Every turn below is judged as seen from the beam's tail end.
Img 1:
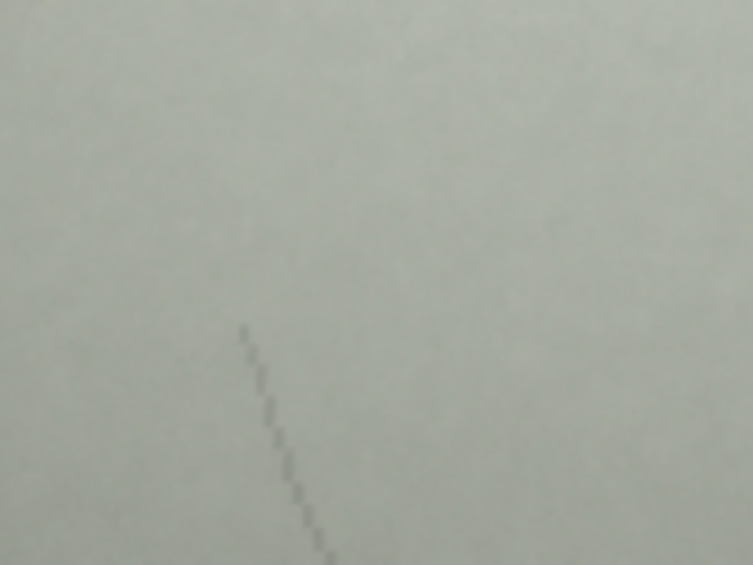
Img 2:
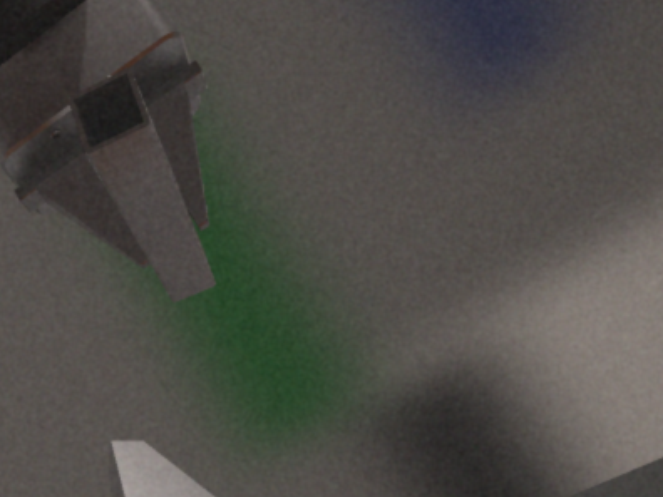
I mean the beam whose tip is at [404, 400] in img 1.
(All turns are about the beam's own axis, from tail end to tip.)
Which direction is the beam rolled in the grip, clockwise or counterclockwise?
counterclockwise
